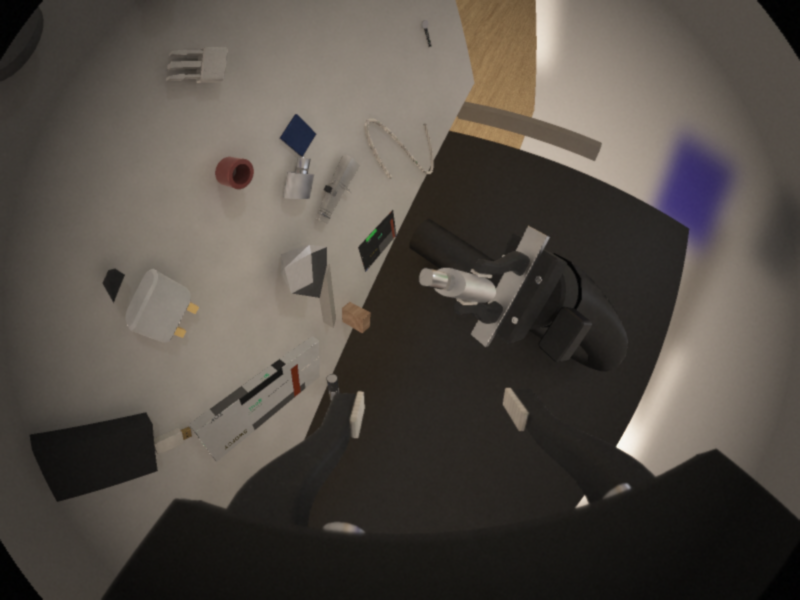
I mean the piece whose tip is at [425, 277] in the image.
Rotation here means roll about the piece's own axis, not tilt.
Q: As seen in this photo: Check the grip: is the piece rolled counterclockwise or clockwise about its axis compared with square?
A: Counterclockwise

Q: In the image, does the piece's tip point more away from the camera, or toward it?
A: Toward
